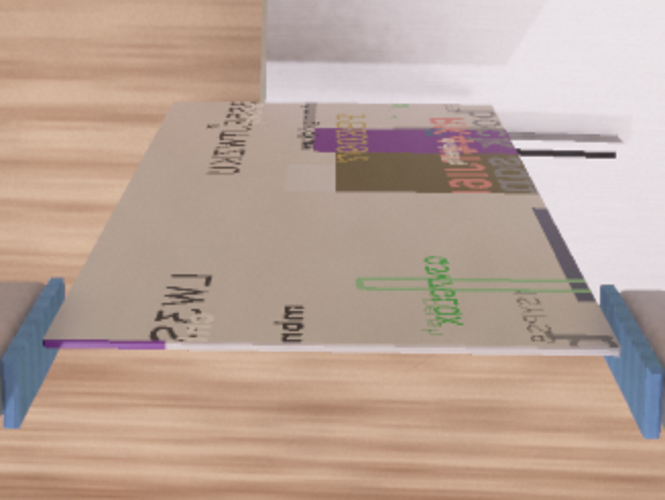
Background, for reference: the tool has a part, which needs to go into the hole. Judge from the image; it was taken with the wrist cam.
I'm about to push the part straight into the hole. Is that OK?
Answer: No. Move the part 19.7 mm right and 12.4 mm farther from the camera. Then guide it straight in.
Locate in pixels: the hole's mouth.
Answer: (457, 150)
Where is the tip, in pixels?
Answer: (332, 105)
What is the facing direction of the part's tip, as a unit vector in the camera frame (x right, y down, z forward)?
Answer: [0.02, -0.15, 0.99]
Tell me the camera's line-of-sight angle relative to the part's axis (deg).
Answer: 15°
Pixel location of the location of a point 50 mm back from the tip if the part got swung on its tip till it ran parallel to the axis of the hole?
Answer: (328, 201)
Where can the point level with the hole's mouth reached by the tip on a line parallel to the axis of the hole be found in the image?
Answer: (332, 101)
